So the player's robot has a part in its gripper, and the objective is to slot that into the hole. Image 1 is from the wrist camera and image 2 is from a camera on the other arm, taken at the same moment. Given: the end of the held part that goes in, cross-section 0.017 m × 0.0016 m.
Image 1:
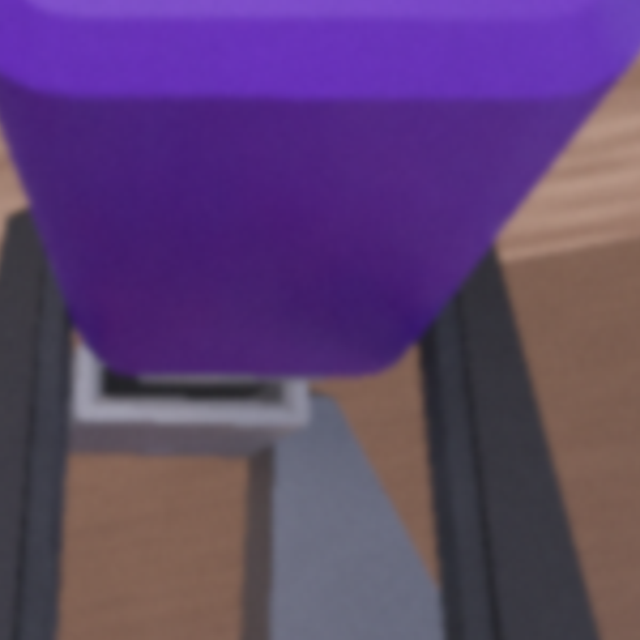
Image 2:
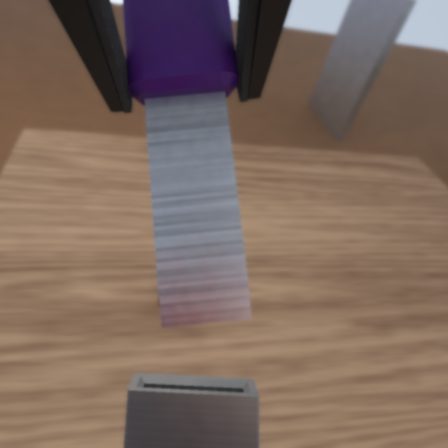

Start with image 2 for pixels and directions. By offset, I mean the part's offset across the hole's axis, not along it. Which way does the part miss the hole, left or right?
right
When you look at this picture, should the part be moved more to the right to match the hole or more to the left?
left
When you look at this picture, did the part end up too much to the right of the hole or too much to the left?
right
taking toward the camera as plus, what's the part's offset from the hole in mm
+0.7 mm
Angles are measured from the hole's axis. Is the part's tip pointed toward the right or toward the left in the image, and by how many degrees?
Toward the right, 8°
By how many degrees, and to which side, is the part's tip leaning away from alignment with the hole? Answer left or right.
8 degrees, right
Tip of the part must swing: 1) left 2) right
1
